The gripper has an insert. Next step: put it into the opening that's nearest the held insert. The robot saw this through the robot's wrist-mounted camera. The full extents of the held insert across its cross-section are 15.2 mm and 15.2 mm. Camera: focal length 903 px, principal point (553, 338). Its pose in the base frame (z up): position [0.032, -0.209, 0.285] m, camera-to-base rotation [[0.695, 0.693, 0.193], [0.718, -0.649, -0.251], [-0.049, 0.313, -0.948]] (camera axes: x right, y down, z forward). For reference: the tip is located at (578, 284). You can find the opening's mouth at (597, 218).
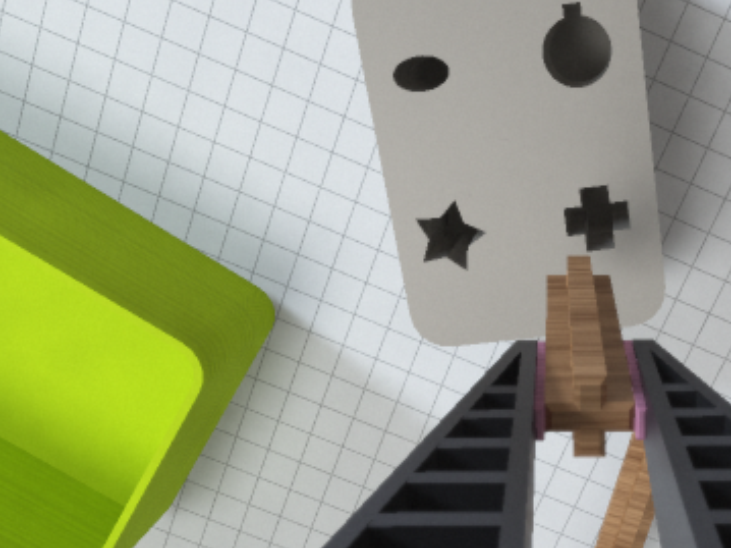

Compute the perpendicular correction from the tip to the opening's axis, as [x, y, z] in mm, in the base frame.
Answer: [-4.9, 10.9, 0.0]
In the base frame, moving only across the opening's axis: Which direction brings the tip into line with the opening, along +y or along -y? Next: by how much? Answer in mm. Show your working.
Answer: Move right ≈ 4.4 mm, along [0.70, 0.72, 0.00]
Move down in the image ≈ -11.1 mm, along [0.72, -0.70, 0.00]
y: 4.4 × 0.72 + -11.1 × -0.7 = 10.9 mm
=> +y, 10.9 mm
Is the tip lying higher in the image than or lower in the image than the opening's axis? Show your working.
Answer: Tip at (578, 284), opening at (597, 218)
Gap along the axis ≈ 27.0 mm
Pushed straight in, it lands at (580, 258)
Its miss has a component of 40.4 px down in the image
Scale that way ≈ 3.64 px/mm
Offset = 40.4 / 3.64 = 11.1 mm
=> lower
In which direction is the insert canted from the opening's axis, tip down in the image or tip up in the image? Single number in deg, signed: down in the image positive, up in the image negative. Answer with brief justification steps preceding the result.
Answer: Tip at (578, 284)
50 mm back along its center line: (585, 364)
If it were straight, that would be at (572, 351)
The difference has a component of 13.1 px down in the image
At about 4.91 px/mm, that's 13.1 / 4.91 = 2.7 mm
Its tail end leans asin(2.7 / 50) = 3° that way, so its tip points up in the image
=> -3
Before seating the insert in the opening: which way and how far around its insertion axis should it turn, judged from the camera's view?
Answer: counterclockwise 7°
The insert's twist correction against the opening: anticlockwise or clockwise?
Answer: The twist correction is anticlockwise.
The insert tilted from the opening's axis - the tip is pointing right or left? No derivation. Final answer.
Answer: left
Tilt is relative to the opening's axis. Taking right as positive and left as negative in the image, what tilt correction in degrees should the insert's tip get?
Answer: 3°
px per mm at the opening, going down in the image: 3.7
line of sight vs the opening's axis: 11 degrees
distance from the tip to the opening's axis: 12.0 mm
